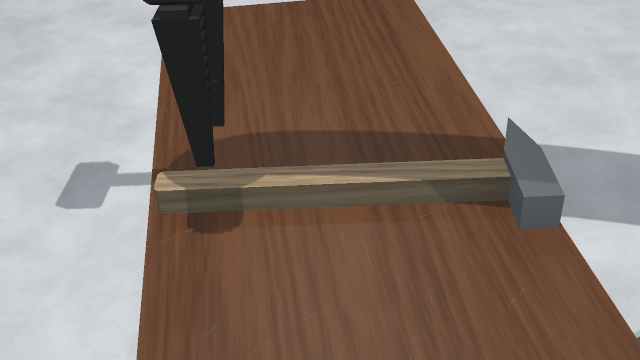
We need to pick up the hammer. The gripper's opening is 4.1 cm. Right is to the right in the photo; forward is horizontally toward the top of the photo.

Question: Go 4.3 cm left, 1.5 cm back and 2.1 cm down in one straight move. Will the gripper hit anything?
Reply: No
